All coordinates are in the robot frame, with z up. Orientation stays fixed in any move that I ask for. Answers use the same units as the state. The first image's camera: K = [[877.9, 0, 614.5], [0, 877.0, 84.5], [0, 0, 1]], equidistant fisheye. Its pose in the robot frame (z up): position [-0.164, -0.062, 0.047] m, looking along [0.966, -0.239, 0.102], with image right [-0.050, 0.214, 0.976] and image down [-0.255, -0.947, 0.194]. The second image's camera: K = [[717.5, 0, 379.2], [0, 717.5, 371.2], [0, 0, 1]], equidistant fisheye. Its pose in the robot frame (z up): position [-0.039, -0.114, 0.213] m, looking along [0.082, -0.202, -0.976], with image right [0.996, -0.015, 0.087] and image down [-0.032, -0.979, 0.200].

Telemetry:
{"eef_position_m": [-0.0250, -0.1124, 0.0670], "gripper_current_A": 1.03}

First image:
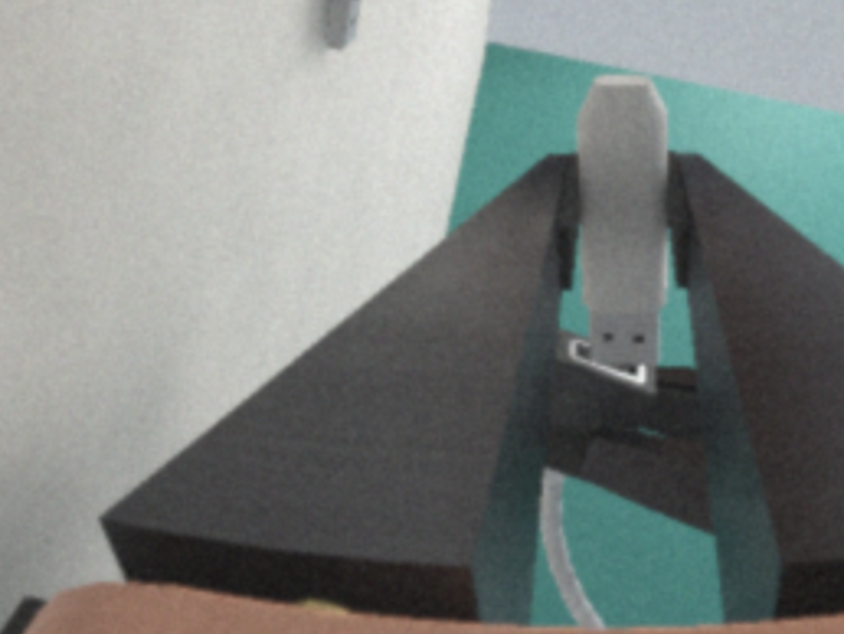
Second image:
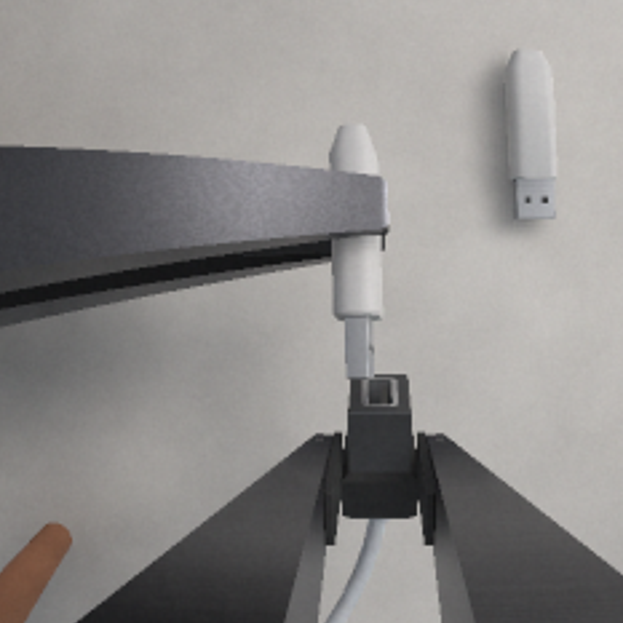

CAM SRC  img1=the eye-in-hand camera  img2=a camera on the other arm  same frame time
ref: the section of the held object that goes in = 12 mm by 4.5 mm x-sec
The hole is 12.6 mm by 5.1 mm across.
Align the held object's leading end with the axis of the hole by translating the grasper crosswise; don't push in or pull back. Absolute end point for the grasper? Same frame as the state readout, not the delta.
[-0.0211, -0.1121, 0.0653]

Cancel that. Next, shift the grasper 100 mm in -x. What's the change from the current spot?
[-0.1000, 0.0000, 0.0000]
